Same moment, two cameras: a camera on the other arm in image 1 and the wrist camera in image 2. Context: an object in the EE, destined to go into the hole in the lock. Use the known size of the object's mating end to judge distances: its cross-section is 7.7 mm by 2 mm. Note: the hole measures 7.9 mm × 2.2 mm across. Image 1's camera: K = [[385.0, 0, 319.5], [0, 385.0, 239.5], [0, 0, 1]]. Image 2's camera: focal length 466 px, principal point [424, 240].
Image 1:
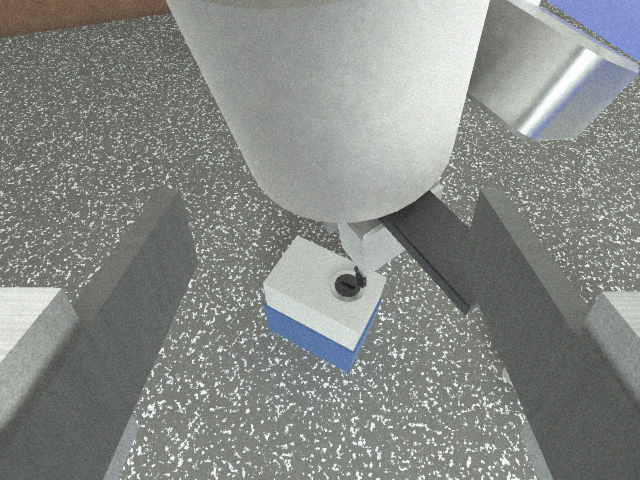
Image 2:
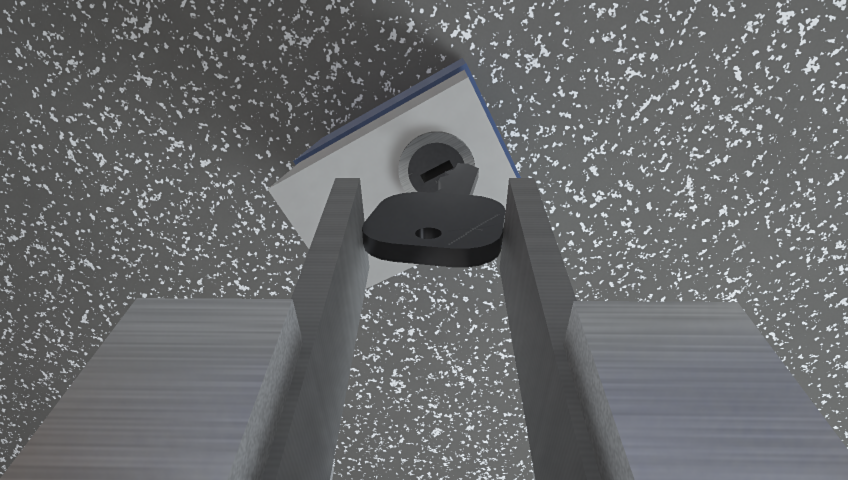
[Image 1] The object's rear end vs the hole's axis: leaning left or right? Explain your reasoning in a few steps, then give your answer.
Tip at [360, 285]
10 mm back along its center line: [359, 273]
If it were straight, that would be at [362, 275]
The difference has a component of 3.1 px left
At about 2.09 px/mm, that's 3.1 / 2.09 = 1.5 mm
Its rear end leans asin(1.5 / 10) = 9° that way, so its tip points right
Answer: left

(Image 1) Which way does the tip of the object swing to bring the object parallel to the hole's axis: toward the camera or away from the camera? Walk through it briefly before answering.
Tip at [360, 285]
10 mm back along its center line: [359, 273]
If it were straight, that would be at [362, 275]
The difference has a component of 1.4 px away from the camera
At about 1.79 px/mm, that's 1.4 / 1.79 = 0.8 mm
Its rear end leans asin(0.8 / 10) = 5° that way, so its tip points toward the camera
Answer: away

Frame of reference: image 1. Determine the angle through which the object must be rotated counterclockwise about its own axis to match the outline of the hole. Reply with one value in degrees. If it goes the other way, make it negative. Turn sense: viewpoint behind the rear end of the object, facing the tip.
28

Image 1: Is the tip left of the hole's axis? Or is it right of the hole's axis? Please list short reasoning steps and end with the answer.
Tip at [360, 285], hole at [347, 285]
Gap along the axis ≈ 7.0 mm
Pushed straight in, it lands at [358, 291]
Its miss has a component of 12.0 px right
Scale that way ≈ 1.93 px/mm
Offset = 12.0 / 1.93 = 6.2 mm
Answer: right

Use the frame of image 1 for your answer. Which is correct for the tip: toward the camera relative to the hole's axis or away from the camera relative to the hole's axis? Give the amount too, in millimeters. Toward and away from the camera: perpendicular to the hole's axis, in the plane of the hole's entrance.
toward, 2.1 mm

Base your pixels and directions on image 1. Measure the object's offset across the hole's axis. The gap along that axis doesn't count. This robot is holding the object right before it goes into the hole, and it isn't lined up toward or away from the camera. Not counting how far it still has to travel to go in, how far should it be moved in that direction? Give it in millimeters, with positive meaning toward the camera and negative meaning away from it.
-2.1 mm
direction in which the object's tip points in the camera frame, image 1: [0.10, 0.66, 0.75]
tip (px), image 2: [462, 167]
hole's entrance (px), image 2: [436, 171]
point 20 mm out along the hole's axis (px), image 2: [434, 197]
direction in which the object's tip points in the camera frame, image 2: [0.21, -0.43, 0.88]
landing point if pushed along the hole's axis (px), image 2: [461, 160]
